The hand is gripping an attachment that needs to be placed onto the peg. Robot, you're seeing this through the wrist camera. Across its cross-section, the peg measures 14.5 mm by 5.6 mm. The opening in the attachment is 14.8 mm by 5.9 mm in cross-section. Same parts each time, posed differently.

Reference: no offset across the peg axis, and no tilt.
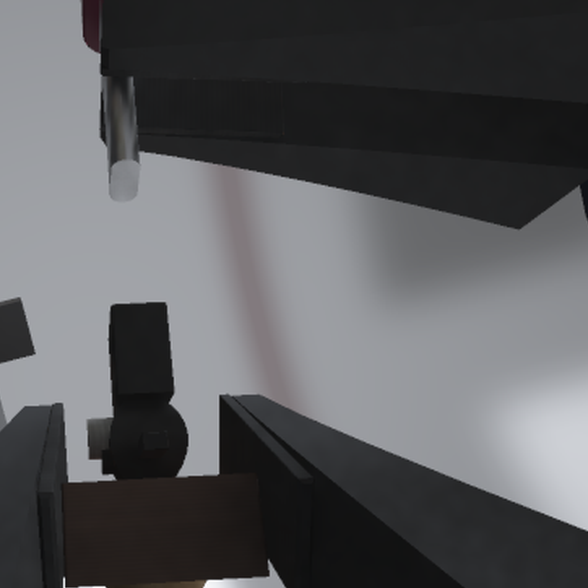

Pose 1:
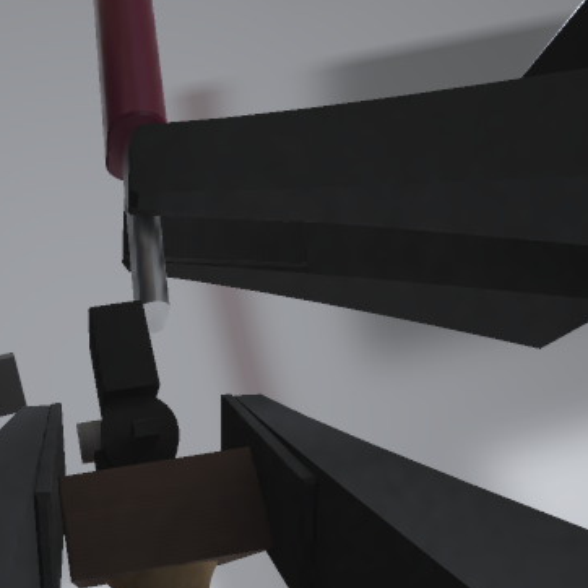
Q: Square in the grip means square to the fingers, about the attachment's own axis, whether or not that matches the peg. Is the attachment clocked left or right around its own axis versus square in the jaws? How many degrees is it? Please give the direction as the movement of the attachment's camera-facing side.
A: 0°
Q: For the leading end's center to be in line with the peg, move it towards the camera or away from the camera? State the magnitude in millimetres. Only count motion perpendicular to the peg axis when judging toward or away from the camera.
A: away, 3.6 mm

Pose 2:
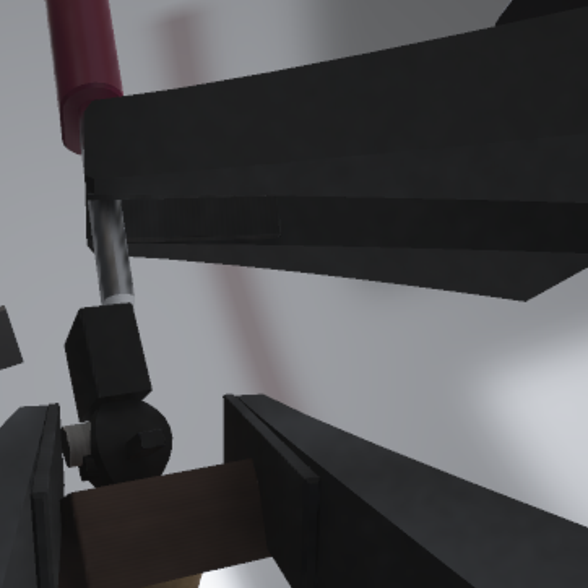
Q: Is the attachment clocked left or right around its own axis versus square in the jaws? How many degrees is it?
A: right, 11°
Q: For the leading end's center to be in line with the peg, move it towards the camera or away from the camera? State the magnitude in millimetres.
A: away, 0.4 mm
